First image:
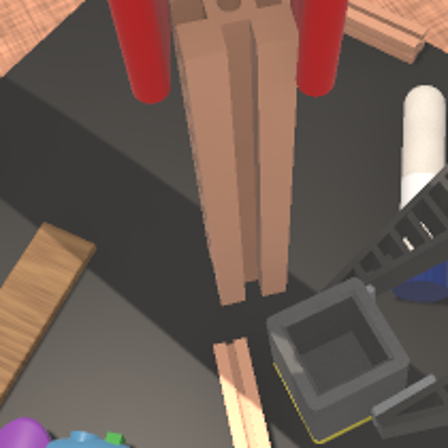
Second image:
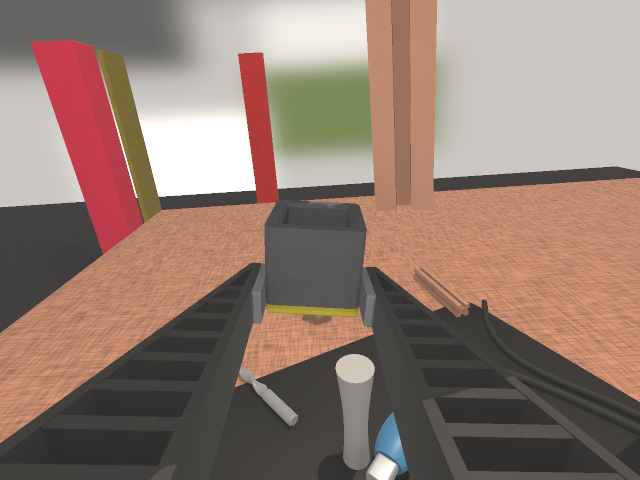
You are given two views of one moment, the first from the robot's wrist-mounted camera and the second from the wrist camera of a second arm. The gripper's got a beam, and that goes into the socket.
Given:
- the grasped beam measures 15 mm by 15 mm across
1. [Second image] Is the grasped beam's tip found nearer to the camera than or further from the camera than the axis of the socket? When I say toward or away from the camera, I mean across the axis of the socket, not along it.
Further
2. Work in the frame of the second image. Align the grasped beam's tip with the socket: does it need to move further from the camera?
No
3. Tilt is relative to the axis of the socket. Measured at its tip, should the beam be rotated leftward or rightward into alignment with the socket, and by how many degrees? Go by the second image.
Leftward, 9°
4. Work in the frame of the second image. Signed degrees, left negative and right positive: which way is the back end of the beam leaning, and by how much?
-9°
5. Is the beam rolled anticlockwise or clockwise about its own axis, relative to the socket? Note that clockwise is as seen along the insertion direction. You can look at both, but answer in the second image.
Clockwise
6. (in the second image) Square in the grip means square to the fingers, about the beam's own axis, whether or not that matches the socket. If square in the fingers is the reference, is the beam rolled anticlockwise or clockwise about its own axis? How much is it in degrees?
Anticlockwise, 11°
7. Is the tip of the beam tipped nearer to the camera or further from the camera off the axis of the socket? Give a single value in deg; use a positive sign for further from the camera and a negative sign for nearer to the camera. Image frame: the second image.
2
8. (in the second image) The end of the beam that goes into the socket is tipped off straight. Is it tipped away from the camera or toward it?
away
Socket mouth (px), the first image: (336, 341)
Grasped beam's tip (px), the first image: (246, 268)
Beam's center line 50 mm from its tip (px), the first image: (240, 171)
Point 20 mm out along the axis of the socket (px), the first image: (334, 300)
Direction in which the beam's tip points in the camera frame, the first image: [0.01, 0.44, 0.90]
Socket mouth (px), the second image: (317, 213)
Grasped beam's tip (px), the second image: (403, 201)
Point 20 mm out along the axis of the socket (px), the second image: (320, 134)
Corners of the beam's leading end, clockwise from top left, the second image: (379, 195), (429, 193), (432, 209), (375, 211)
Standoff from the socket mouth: 2 mm
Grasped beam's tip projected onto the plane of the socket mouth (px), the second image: (402, 207)
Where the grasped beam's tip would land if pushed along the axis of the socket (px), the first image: (247, 271)
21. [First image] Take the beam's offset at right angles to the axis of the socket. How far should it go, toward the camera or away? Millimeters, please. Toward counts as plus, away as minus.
+20 mm
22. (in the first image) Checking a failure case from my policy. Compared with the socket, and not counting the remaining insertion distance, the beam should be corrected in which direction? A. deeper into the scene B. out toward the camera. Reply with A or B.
B
